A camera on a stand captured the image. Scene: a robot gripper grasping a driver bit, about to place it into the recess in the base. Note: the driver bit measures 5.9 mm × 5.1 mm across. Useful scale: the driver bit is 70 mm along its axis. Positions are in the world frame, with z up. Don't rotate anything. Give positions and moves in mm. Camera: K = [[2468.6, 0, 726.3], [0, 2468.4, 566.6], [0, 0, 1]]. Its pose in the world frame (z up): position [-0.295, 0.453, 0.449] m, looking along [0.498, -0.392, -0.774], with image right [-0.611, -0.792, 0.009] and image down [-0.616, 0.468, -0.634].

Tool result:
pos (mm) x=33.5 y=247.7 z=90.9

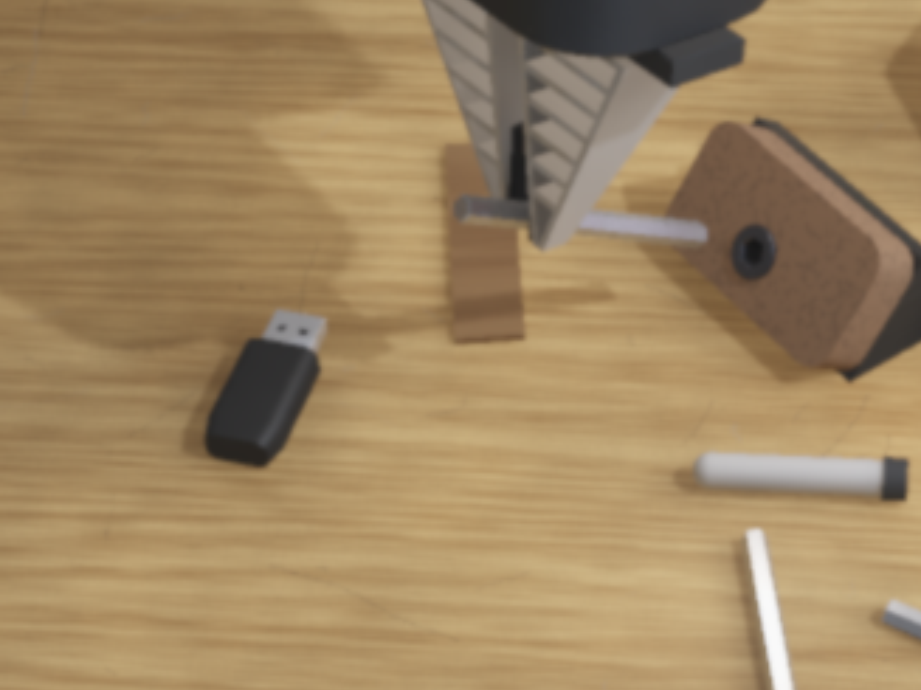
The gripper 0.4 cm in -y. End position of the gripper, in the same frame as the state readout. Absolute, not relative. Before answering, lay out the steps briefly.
Now at x=33.5 y=247.7 z=90.9
Move by x=0.0 y=-4.0 z=0.0
x: 33.5 + 0.0 = 33.5
y: 247.7 - 4.0 = 243.7
z: 90.9 + 0.0 = 90.9
Answer: x=33.5 y=243.7 z=90.9
